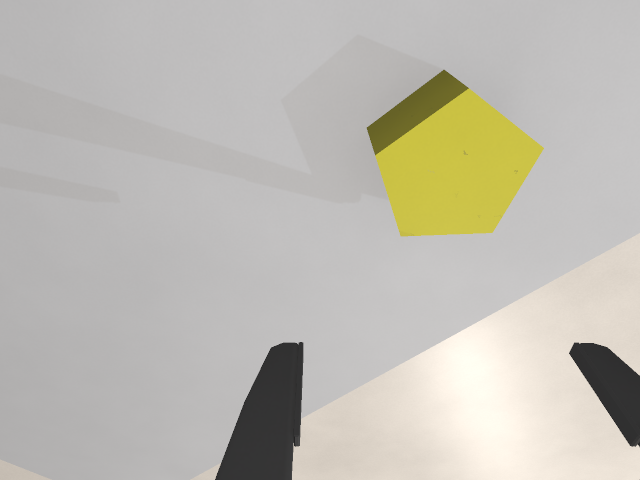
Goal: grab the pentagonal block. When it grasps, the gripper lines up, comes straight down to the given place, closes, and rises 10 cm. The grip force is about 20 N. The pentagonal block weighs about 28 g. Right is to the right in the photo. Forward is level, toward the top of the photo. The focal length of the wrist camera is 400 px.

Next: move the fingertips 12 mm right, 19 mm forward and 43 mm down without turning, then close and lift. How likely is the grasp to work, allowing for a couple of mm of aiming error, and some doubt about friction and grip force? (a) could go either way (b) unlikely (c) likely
a

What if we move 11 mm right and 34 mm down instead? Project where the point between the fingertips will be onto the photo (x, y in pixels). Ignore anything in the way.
[445, 267]

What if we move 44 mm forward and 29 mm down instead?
[437, 147]
